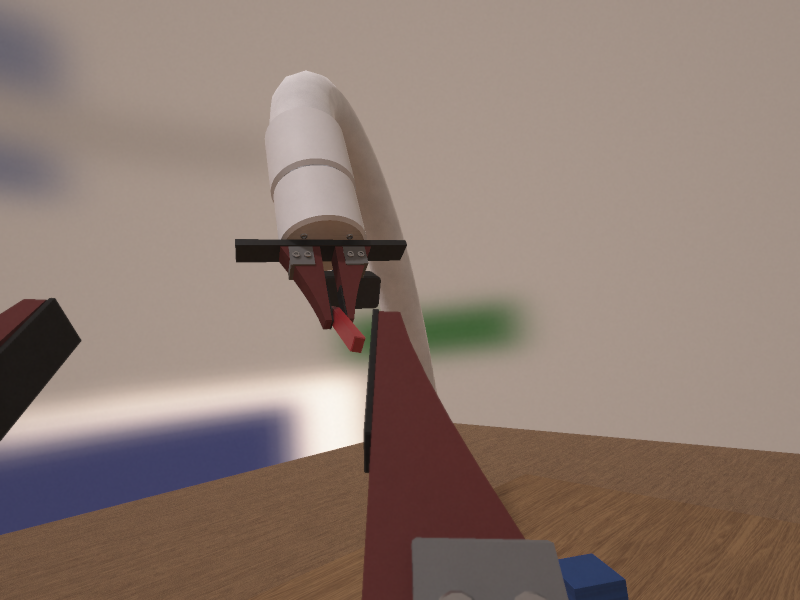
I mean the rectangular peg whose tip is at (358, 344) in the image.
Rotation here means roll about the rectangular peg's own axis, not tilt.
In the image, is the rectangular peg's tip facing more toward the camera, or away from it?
toward

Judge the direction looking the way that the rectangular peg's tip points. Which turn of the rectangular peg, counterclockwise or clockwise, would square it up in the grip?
clockwise

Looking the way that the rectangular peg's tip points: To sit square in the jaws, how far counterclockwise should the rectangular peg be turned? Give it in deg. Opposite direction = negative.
-15
